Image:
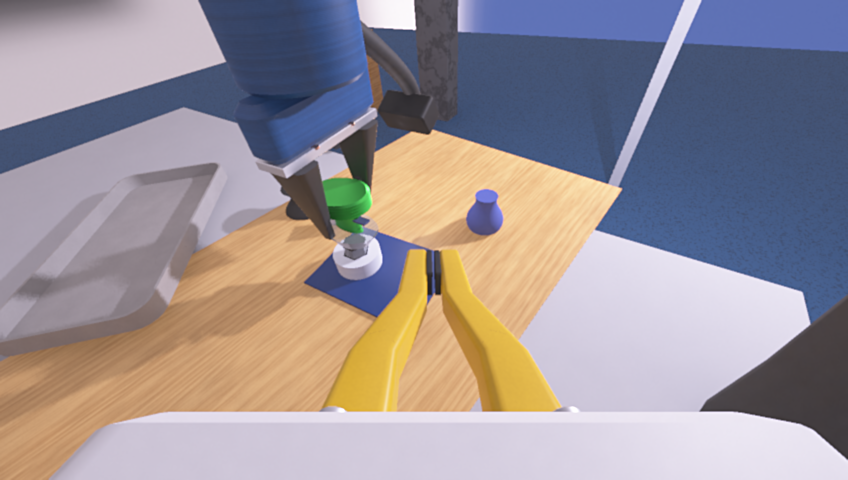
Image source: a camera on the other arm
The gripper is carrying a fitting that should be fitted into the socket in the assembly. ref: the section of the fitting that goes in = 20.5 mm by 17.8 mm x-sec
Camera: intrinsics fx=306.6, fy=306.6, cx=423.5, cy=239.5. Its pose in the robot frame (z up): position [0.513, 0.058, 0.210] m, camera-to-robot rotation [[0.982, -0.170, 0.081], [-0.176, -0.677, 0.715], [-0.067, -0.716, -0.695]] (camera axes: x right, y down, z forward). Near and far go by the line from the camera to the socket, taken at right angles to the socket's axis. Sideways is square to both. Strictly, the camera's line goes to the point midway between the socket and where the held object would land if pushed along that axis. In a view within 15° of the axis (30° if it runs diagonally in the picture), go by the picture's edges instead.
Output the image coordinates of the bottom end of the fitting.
(357, 251)

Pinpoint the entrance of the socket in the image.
(356, 250)

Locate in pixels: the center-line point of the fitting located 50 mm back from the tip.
(342, 204)

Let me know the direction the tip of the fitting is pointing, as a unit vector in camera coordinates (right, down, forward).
[0.08, 0.74, 0.67]

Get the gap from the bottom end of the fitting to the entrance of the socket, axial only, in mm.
2.1 mm

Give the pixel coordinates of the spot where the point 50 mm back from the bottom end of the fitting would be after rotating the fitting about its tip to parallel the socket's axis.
(342, 205)

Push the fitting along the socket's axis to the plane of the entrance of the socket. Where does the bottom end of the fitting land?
(357, 252)

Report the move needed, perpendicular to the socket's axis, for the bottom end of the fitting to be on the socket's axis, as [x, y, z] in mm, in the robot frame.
[-1.1, 3.6, 0.0]

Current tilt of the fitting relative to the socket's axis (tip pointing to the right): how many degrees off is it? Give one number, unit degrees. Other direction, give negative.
0

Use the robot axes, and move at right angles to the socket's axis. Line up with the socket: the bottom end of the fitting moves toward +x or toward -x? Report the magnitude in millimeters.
-x, 1.1 mm

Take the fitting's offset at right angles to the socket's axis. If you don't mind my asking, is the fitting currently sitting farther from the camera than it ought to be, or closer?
closer

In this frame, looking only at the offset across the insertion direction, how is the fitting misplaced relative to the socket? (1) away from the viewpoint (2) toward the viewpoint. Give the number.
2

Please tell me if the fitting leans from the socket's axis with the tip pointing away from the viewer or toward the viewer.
Toward

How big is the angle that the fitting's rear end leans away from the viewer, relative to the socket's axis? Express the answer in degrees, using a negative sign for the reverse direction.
2

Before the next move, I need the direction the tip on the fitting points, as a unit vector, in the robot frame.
[0.01, -0.04, -1.00]

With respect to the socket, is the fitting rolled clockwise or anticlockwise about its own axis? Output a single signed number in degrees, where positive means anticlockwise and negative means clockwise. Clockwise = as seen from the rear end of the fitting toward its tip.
-4

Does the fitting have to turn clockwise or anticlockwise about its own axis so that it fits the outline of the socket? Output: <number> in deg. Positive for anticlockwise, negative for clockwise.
4
